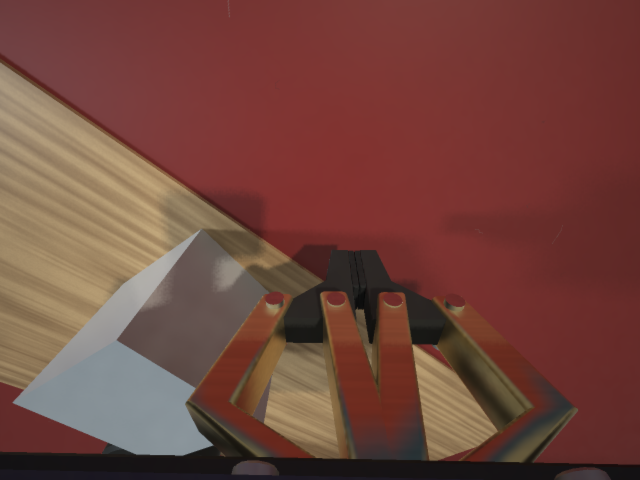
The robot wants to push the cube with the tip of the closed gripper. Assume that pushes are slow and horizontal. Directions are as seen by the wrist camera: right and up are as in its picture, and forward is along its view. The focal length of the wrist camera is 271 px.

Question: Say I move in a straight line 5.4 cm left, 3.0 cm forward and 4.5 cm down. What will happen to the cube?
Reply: It slides, and turns clockwise by about 15° (seen from above).
